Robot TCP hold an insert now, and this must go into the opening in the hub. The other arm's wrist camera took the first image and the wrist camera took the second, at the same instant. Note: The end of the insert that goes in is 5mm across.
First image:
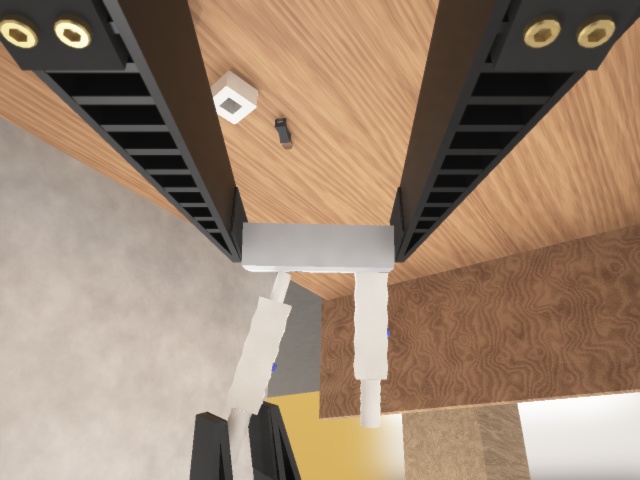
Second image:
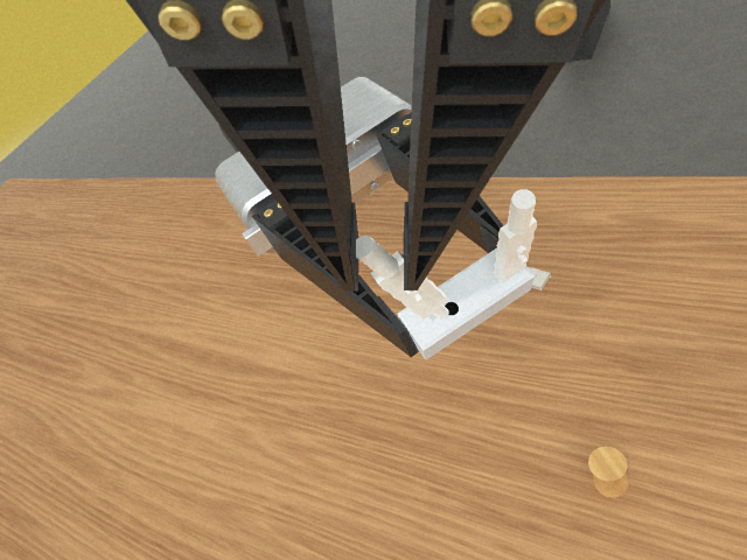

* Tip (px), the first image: (284, 273)
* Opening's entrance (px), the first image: (295, 271)
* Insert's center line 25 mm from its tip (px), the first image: (263, 341)
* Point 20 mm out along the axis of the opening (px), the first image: (294, 327)
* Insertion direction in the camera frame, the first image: [0.02, -1.00, 0.10]
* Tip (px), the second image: (442, 313)
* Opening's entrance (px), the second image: (451, 308)
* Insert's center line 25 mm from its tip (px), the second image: (417, 292)
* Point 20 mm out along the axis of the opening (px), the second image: (450, 289)
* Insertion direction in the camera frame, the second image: [0.14, 0.37, 0.92]
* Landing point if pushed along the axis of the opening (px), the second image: (442, 314)
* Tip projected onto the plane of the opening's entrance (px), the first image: (284, 271)

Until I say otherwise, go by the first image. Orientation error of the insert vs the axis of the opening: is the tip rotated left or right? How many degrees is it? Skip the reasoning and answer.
Right, 16°

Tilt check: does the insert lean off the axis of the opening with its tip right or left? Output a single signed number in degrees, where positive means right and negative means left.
+16

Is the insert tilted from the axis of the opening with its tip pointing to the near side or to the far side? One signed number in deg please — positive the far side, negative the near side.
+10

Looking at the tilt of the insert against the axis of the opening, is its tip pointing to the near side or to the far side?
Far side

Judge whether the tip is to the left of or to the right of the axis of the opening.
Left

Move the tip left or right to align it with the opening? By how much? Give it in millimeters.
Right, 4.0 mm

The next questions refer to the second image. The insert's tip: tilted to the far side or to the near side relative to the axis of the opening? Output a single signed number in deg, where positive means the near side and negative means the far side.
+1

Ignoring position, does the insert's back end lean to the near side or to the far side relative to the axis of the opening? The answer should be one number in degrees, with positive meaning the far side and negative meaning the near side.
+1

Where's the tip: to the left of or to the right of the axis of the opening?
Left
